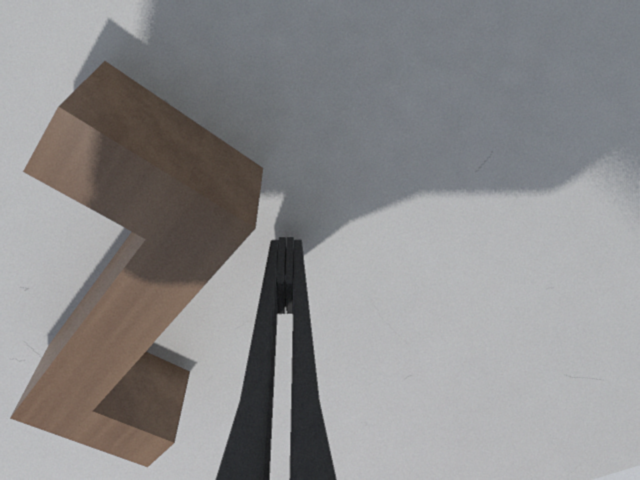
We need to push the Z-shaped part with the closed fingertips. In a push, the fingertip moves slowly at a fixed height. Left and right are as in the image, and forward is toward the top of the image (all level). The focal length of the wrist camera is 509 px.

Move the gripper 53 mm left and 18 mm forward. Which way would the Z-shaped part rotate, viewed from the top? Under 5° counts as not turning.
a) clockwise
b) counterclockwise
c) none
b
